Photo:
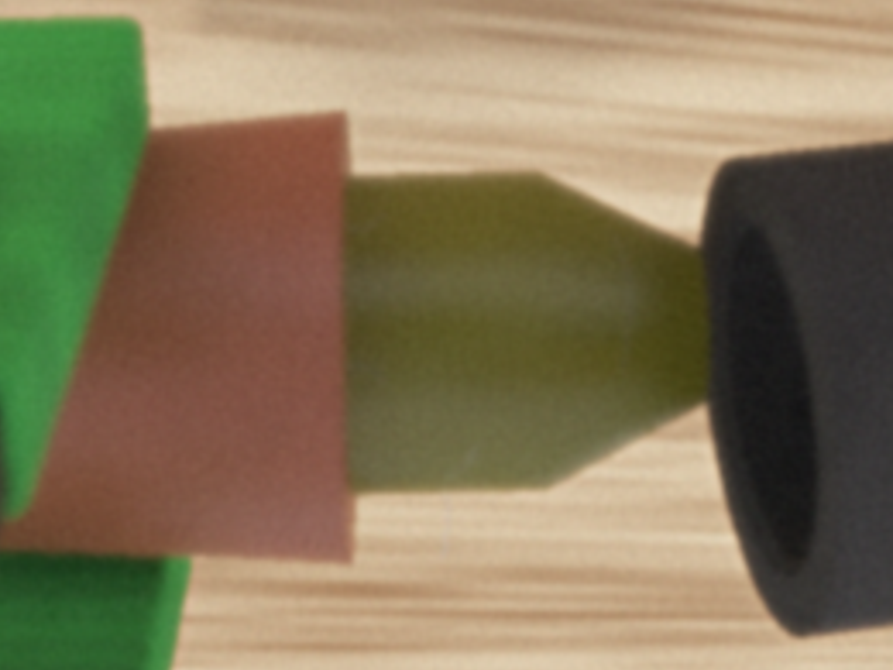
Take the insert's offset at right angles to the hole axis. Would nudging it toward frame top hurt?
Yes

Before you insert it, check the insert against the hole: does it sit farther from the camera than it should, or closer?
Farther

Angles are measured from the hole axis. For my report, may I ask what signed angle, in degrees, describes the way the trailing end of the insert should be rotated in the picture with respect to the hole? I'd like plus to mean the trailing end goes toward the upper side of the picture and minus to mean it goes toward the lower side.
-5°

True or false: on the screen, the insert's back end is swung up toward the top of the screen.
True

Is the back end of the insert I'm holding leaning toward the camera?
No.

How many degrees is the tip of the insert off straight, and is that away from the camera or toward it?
7°, toward the camera

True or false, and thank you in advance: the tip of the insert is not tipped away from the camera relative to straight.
True
